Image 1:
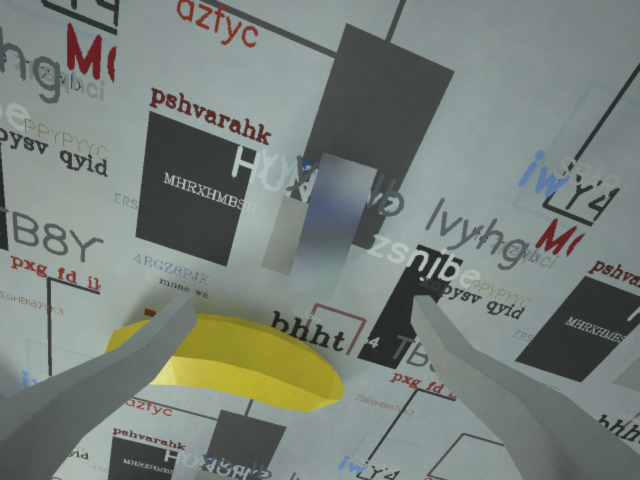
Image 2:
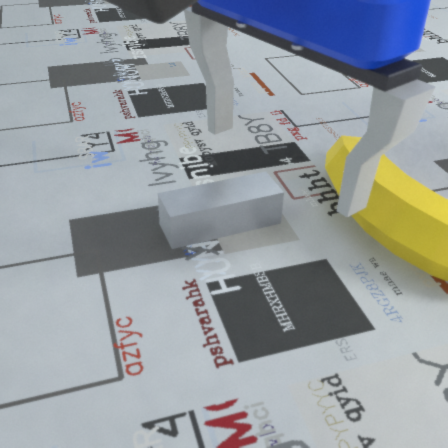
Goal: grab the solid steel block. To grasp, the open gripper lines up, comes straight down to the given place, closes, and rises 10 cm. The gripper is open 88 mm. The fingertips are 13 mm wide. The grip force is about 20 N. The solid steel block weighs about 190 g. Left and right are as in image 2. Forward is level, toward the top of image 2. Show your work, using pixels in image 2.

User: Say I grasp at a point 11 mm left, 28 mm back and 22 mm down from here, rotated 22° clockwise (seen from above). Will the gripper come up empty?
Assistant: Open fingertips: (230, 186) and (292, 297)
Their height above the table: 8 mm
Way in: clear.
The fingers overlap it by 11 mm from their tips.
Width at the pads: 23 mm
Once gripped, the pads press on it head-on.
Weight: about 190 g
Center of mass: (220, 208), 11 mm horizontally from the middle of where it's gripped
The pads can hold that.
Answer: No.
